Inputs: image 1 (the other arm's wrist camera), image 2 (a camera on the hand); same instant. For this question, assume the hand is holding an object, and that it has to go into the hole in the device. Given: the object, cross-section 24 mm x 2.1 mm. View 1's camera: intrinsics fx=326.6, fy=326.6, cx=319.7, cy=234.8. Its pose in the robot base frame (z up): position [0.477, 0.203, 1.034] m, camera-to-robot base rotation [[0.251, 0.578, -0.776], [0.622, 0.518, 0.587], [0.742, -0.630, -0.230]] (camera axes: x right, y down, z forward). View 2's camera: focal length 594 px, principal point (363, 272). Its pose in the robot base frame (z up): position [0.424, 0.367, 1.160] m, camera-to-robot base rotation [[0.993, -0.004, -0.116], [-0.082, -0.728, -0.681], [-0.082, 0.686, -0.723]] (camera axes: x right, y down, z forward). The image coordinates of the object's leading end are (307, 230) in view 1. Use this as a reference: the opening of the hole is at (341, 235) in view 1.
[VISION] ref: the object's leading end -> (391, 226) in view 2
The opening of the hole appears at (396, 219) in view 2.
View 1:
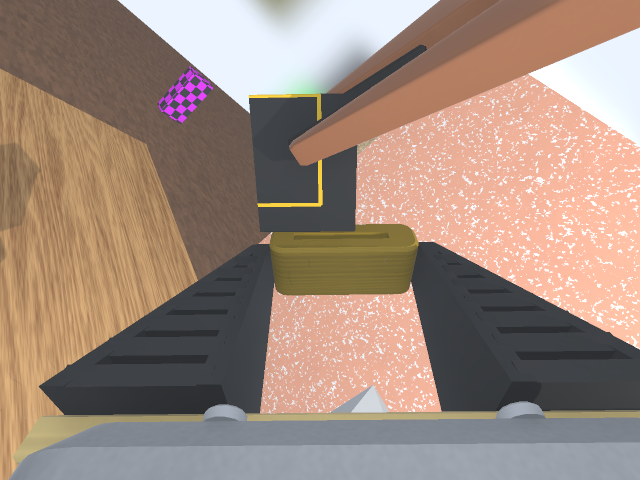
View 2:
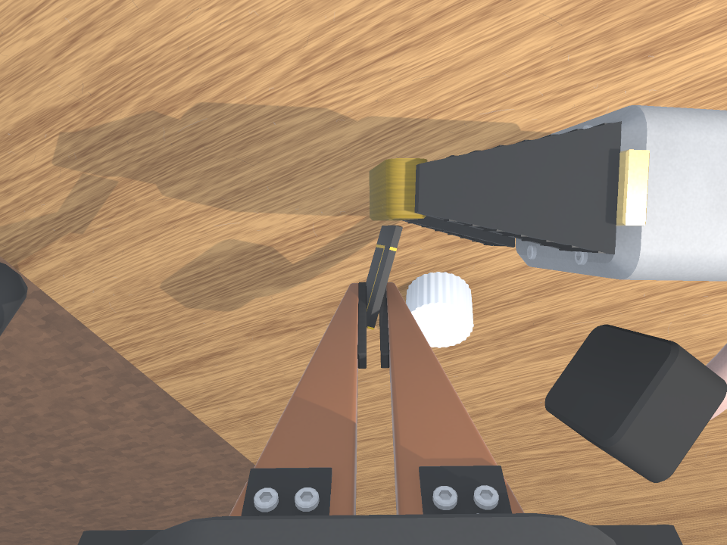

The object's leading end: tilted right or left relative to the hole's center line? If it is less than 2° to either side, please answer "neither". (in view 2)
Right
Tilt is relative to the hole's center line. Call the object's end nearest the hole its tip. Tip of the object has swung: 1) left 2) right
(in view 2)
2
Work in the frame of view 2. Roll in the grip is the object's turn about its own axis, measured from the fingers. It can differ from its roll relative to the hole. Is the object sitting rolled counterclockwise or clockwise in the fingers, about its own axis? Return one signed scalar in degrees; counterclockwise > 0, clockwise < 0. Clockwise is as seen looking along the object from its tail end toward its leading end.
-10
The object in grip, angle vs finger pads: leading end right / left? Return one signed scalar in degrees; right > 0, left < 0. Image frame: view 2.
17
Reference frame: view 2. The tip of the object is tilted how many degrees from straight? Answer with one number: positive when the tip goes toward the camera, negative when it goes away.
-3°
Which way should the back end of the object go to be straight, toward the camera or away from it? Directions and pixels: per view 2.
Away from the camera, by 3°.
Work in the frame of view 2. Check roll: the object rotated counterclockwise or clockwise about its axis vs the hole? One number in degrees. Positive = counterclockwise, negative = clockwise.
-1
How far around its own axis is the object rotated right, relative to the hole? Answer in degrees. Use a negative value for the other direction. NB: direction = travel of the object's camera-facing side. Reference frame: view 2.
1
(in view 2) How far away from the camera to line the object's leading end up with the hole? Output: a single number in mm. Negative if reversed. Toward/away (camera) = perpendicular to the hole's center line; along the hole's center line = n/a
-8
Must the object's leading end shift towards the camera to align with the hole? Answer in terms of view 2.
Yes
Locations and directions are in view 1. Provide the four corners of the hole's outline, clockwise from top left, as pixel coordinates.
(294, 233), (387, 232), (389, 238), (293, 239)
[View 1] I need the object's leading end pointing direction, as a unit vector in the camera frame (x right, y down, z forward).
[0.01, 0.94, 0.35]
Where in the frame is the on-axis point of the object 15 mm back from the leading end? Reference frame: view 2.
(378, 271)
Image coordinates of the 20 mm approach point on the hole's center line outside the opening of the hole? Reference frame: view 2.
(396, 285)
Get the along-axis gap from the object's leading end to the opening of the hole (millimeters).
2
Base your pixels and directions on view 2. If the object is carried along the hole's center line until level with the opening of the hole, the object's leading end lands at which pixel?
(391, 220)
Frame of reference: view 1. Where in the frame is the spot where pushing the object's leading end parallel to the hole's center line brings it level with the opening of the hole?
(307, 236)
